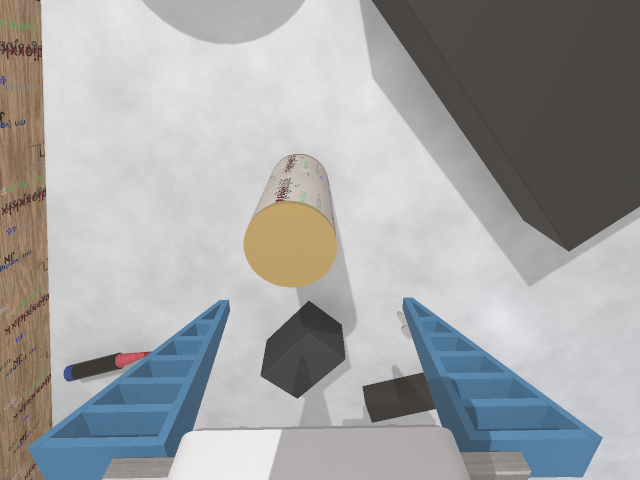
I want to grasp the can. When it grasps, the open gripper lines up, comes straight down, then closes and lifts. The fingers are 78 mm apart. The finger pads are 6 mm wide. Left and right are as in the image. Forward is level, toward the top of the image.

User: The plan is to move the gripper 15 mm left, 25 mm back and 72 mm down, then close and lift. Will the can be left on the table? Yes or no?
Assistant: Yes

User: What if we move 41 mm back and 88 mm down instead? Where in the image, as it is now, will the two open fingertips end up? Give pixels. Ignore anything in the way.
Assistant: (262, 280) and (369, 279)

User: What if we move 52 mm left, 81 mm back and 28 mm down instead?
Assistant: (170, 386) and (296, 384)

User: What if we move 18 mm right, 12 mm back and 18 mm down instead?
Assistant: (275, 303) and (427, 301)

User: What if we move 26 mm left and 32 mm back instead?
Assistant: (184, 360) and (344, 358)
